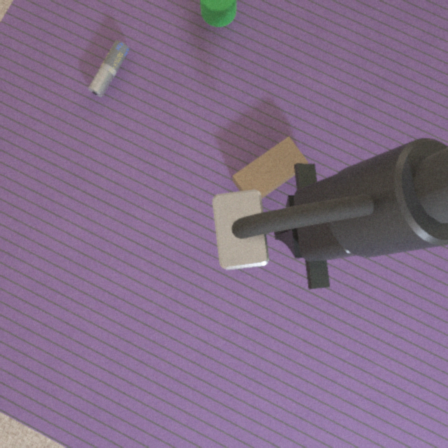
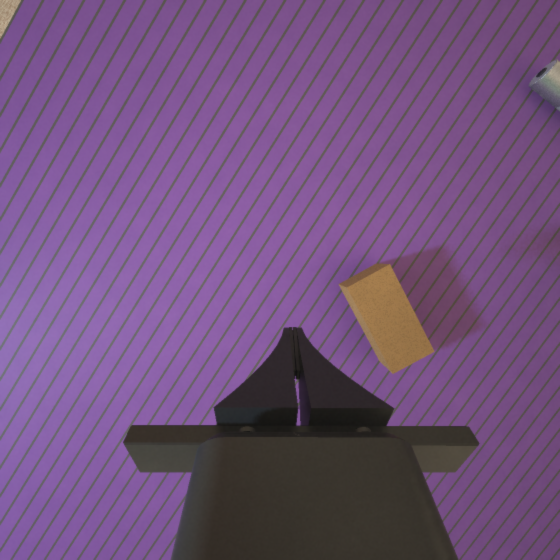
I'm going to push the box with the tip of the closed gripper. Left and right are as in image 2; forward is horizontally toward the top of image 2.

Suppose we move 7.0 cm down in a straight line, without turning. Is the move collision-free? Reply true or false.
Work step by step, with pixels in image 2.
Path of the gripper's tip: (292, 331) to (286, 305)
Height above the table: 8.2 cm to 1.2 cm
Nothing is in the way.
Answer: true
